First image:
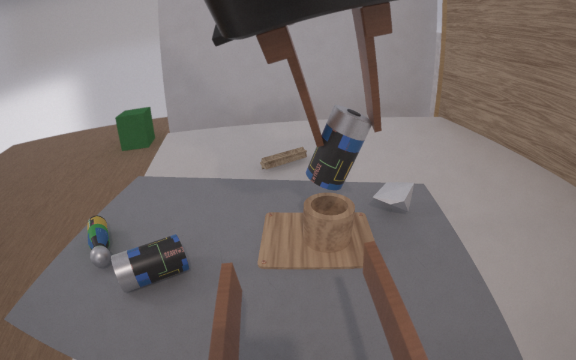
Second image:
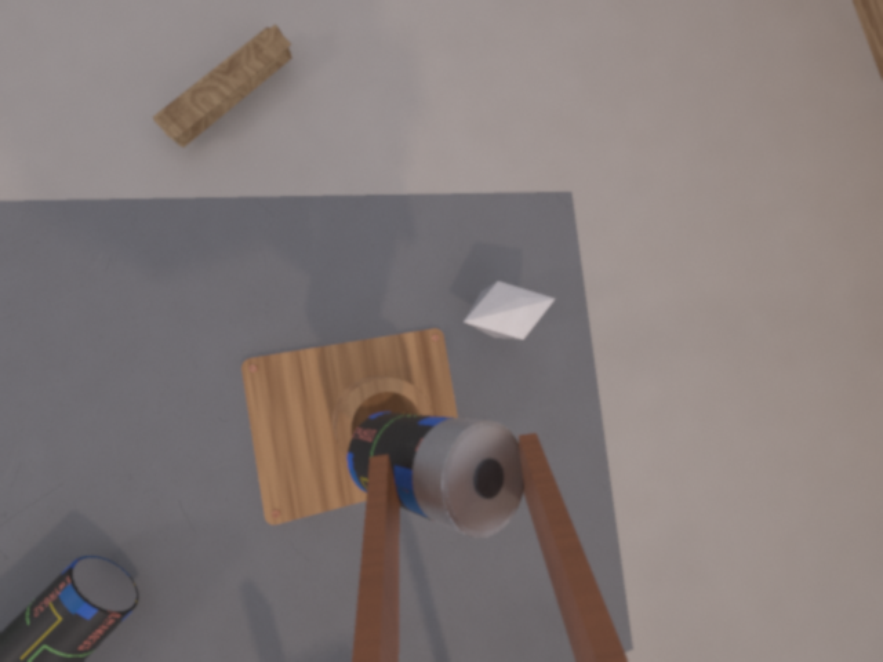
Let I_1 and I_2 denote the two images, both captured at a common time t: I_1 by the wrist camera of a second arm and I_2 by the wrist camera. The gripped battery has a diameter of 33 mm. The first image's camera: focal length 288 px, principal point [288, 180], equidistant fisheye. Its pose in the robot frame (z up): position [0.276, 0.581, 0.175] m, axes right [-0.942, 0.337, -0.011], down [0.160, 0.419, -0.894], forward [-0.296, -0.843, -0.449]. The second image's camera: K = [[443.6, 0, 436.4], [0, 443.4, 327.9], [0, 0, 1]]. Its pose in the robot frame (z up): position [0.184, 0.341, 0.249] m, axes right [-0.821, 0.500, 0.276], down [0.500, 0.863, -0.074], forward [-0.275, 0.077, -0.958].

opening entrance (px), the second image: [387, 427]
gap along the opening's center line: 28.2 mm
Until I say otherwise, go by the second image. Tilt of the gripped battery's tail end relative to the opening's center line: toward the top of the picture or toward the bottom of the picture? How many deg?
up, 2.5°
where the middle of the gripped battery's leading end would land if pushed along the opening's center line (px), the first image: [322, 207]
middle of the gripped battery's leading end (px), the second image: [384, 453]
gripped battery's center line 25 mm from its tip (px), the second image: [419, 461]
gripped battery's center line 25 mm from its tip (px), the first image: [335, 153]
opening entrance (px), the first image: [329, 204]
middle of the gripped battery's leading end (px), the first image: [323, 179]
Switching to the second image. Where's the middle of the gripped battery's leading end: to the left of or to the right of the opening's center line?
left
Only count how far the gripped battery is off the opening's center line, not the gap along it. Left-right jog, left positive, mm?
-5.9 mm
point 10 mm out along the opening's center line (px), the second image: [391, 430]
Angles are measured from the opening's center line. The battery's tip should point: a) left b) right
b
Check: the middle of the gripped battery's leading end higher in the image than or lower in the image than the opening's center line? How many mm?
lower, 6.0 mm
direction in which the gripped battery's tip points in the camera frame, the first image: [-0.33, 0.83, 0.45]
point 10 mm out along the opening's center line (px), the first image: [330, 195]
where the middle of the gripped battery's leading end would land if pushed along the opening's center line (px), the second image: [374, 441]
